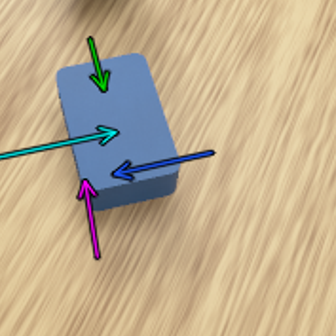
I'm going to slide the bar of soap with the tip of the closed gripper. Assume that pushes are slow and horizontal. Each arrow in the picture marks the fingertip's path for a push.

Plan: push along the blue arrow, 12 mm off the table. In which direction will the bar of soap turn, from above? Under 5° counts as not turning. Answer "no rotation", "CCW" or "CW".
CW
